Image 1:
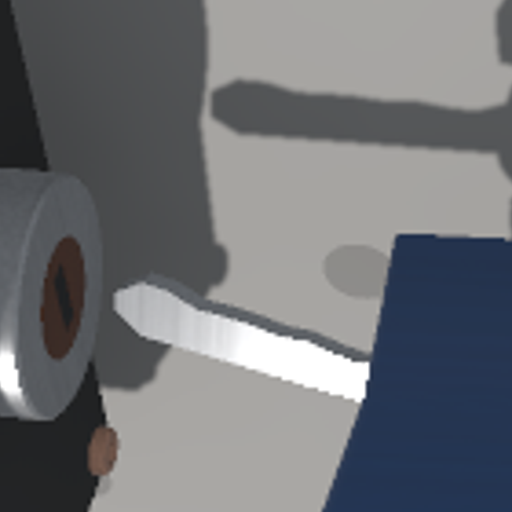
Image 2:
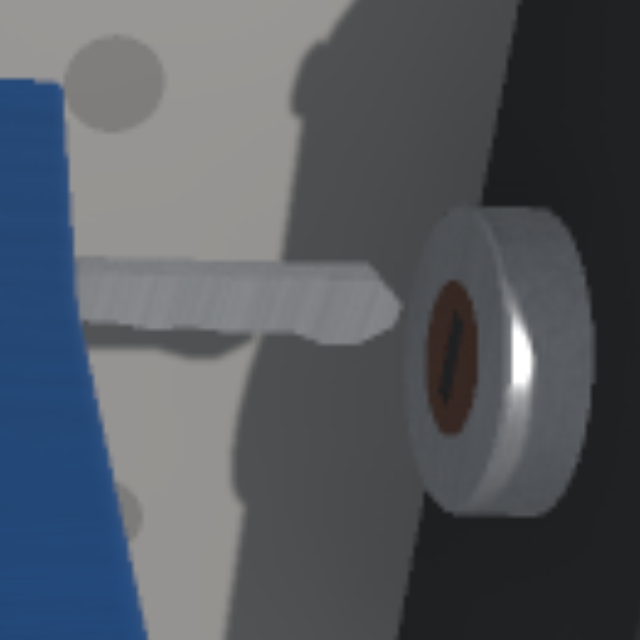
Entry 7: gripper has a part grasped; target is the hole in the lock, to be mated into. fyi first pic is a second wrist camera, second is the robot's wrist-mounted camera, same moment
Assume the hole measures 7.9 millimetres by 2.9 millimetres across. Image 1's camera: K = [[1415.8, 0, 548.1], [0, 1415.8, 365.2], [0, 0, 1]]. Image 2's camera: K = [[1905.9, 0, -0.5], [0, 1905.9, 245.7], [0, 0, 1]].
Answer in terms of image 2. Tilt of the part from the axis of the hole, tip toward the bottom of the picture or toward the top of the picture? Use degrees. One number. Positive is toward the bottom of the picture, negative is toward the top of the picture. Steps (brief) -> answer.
Tip at [392, 307]
20 mm back along its center line: [176, 303]
If it were straight, that would be at [163, 297]
The difference has a component of 5.4 px toward the bottom of the picture
At about 11.9 px/mm, that's 5.4 / 11.9 = 0.5 mm
Its tail end leans asin(0.5 / 20) = 1° that way, so its tip points toward the top of the picture
Answer: -1
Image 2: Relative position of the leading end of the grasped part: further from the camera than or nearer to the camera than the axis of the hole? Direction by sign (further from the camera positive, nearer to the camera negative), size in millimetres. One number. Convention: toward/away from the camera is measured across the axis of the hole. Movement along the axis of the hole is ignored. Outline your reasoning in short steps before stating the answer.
Image 2: tip at [392, 307], hole at [451, 358]
Image 1: tip at [119, 295], hole at [63, 298]
Let g be the gap along the axis, d the offset away from image 2's camera, and s the offset downward in image 2
s ≈ -4.1 mm
In image 2 it looks 5.0 mm out along the axis: 0.95 g + 0.33 d = 5.0
In image 1 it looks -1.0 mm across the axis (down is positive): -0.95 d - 0.31 s = -1.0
Solving: g = 4.4 mm, d = 2.4 mm
Answer: 2.4
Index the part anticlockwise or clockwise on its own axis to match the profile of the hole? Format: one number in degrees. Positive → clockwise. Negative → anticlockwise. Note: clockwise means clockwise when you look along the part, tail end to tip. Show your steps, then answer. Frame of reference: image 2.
Across its tip, its midline runs from [389, 317] to [396, 297]
Matched to the hole, that would run from [390, 318] to [395, 295]
So it's rolled about 12° clockwise
Answer: -12
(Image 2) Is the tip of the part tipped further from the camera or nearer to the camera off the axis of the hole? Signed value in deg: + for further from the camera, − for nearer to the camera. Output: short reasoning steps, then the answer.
If it were straight, the part would be seen about 73° from end-on
It's seen about 62° from end-on
Its tail end leans 73 - 62 = 11° nearer to the camera, so its tip points further from the camera
Answer: 11
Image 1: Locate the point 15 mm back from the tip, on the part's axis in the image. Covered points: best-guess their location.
[248, 333]
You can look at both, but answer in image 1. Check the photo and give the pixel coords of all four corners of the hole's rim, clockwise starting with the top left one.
[61, 262], [74, 314], [65, 333], [52, 281]
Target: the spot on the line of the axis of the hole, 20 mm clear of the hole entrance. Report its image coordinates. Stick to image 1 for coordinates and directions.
[251, 318]
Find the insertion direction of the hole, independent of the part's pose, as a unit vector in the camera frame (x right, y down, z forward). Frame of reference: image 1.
[-0.99, -0.11, -0.01]
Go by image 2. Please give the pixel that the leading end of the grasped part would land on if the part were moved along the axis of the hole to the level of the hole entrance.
[443, 309]
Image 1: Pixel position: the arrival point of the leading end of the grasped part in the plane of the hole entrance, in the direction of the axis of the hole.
[79, 290]
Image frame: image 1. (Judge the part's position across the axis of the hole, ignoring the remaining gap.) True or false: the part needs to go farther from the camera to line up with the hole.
False
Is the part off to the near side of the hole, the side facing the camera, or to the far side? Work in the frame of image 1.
far
